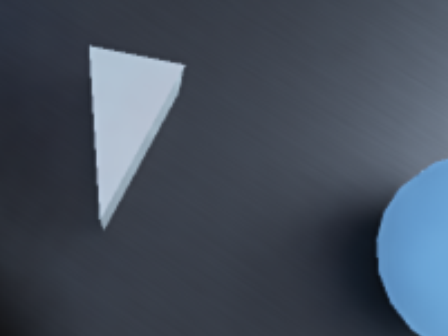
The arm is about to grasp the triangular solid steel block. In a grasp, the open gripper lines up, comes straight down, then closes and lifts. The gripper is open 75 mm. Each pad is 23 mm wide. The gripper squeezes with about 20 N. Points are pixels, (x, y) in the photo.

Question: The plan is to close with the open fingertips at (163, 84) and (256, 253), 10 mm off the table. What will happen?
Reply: A finger hits the triangular solid steel block on the way in.
